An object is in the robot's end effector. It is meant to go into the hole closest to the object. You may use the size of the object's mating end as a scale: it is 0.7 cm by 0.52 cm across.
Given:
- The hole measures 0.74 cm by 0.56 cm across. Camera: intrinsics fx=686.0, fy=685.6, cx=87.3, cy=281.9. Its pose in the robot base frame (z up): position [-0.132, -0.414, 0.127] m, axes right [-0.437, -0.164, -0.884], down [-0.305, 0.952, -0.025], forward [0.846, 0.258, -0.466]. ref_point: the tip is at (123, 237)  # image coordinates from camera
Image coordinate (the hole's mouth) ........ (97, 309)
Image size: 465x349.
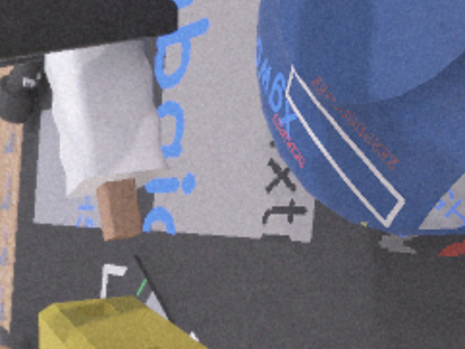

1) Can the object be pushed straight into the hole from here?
Not yet. Swing the object's rear end 8° to the right and 14° toward the viewer, pivoting on its tip. Twist it 3° anticlockwise, as seen from its rear end. Shift the object 4.5 mm to the left and 0.6 mm away from the viewer. Then guide it straight in.
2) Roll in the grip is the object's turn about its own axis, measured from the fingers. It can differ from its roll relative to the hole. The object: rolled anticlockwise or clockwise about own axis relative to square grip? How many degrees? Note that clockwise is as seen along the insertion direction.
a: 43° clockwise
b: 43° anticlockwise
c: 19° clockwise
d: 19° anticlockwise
c
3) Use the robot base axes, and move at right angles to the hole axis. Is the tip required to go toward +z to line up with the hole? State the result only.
yes
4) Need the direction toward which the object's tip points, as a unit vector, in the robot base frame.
[-0.38, 0.91, -0.16]
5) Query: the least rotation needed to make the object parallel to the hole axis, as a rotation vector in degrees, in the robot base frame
[1, -3, -16]
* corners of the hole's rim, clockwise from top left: (76, 305), (106, 302), (120, 313), (88, 316)
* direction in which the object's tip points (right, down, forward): [0.16, 0.99, -0.01]
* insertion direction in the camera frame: [0.03, 0.97, 0.24]
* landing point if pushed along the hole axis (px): (124, 309)
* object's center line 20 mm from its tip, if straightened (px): (121, 113)
